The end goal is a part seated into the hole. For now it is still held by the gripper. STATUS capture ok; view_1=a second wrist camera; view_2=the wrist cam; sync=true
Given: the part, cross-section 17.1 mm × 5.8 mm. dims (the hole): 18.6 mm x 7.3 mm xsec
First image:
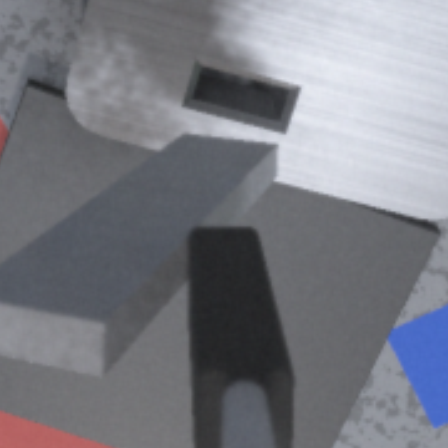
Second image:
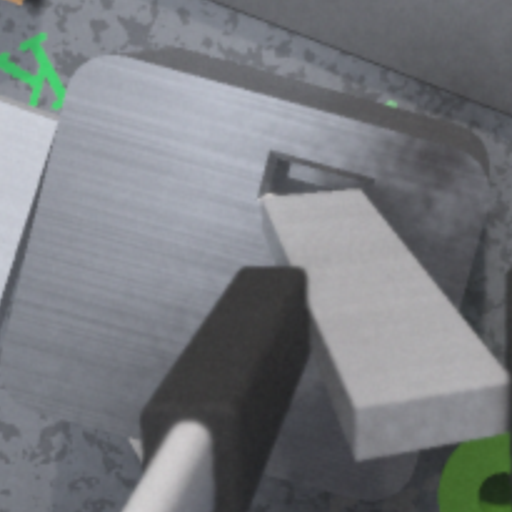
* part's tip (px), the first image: [229, 154]
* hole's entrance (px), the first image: [241, 96]
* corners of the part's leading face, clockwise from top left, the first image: [184, 133], [278, 143], [277, 176], [183, 164]
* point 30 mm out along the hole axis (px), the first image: [254, 153]
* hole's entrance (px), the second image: [315, 189]
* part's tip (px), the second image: [311, 209]
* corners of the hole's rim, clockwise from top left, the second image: [275, 159], [364, 184], [355, 219], [266, 194]
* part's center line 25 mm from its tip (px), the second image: [341, 259]
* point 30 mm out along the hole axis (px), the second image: [284, 223]
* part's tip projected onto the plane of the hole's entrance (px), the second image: [335, 181]
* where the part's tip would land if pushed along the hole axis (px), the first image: [221, 104]
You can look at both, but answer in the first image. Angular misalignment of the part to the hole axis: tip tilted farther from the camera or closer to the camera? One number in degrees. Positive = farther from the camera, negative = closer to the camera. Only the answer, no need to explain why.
11
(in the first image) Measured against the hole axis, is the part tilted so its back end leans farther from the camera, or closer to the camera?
closer
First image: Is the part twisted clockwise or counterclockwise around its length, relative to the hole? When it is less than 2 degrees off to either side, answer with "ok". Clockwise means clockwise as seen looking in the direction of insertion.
counterclockwise
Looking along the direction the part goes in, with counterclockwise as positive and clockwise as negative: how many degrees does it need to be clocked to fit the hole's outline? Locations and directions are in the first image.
-16°
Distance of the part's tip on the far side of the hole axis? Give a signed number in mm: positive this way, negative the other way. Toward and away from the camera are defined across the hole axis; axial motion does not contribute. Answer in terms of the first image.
1
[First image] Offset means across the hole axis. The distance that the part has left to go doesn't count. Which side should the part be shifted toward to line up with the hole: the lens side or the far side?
the lens side
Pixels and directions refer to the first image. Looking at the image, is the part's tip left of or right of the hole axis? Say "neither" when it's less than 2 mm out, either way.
left
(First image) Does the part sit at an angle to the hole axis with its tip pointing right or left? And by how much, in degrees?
19 degrees right
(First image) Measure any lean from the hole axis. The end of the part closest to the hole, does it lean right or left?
It leans right.
